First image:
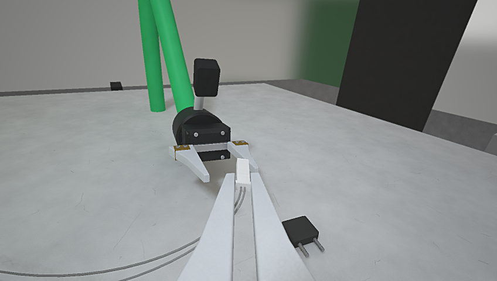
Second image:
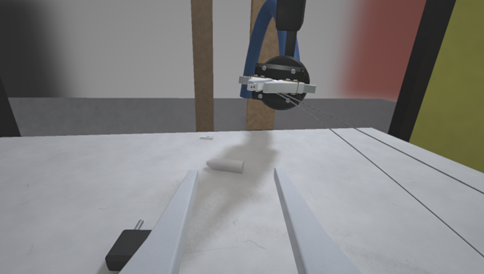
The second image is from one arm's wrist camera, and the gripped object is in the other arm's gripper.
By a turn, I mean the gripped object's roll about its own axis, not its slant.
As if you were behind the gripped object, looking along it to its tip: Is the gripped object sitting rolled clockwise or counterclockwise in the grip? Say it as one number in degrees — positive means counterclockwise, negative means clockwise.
-10
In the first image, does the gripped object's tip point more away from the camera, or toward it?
Away
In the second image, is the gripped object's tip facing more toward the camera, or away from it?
Toward
